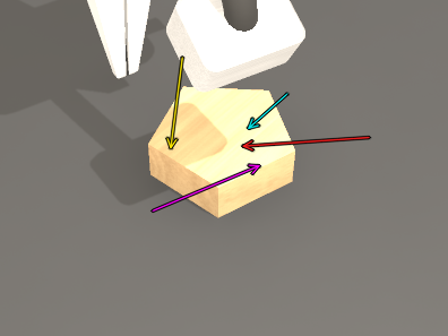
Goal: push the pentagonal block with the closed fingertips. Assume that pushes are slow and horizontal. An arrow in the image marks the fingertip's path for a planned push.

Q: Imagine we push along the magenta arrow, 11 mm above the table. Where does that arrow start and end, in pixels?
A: From (152, 210) to (258, 165)

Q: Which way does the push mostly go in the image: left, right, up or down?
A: right

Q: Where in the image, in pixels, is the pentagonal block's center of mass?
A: (222, 146)

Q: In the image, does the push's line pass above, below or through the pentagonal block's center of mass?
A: Below it

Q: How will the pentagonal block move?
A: It slides, and turns counterclockwise by about 45° (seen from above).
